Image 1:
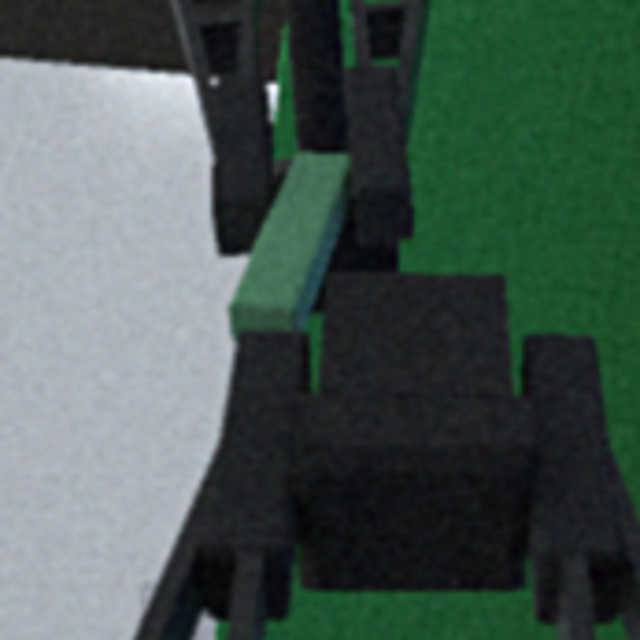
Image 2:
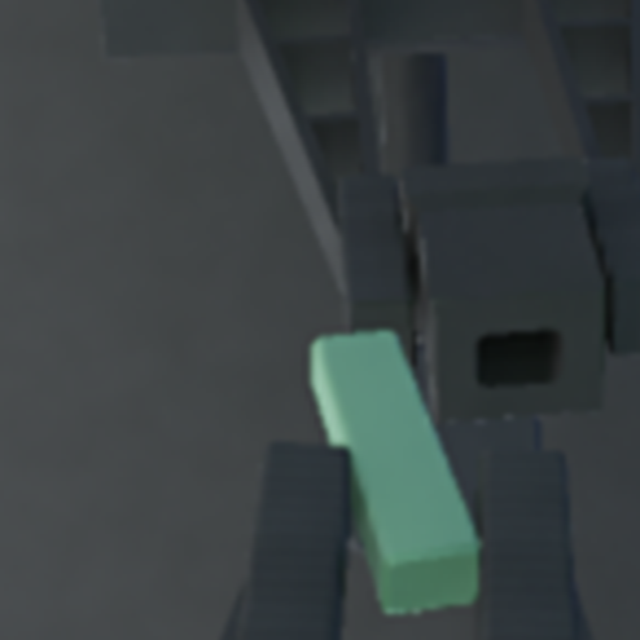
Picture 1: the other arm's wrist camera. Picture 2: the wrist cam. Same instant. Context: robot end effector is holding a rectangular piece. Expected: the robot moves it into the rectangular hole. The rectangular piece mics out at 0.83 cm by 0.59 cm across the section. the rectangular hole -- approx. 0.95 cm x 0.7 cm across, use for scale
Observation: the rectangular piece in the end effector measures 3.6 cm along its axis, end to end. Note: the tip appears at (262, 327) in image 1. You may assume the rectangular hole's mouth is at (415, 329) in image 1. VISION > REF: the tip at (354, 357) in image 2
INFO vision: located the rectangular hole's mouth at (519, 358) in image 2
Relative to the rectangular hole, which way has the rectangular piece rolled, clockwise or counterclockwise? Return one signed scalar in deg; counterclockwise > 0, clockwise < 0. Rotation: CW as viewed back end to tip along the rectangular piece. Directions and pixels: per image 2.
-3
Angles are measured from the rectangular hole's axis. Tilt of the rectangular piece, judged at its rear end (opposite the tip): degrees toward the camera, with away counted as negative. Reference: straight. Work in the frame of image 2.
4°
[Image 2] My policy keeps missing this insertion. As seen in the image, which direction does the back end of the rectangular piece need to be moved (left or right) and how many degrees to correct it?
Left, 9 degrees
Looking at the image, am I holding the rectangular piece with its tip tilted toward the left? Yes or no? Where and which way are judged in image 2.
Yes
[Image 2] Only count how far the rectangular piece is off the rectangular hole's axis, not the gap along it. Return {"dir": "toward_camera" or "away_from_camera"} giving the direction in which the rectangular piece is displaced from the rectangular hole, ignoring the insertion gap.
{"dir": "toward_camera"}
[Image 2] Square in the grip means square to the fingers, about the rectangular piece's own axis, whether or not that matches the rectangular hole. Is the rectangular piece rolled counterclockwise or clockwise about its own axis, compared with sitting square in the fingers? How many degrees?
counterclockwise, 1 degree
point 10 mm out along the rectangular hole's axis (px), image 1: (416, 269)
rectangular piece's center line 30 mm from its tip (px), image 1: (316, 193)
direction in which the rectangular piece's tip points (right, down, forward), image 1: [-0.13, 0.42, -0.90]
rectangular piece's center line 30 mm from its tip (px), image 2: (417, 537)
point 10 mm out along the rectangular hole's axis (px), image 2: (531, 416)
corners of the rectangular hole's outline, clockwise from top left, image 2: (474, 334), (563, 328), (562, 382), (475, 388)
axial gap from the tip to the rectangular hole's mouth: 9.8 mm
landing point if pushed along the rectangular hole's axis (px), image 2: (350, 302)
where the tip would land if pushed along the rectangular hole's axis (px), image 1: (253, 387)
